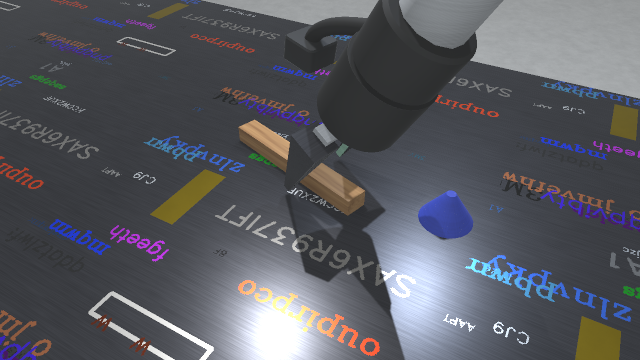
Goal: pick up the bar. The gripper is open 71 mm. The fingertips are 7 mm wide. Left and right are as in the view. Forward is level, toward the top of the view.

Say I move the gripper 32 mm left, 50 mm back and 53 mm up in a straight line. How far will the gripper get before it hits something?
All the way
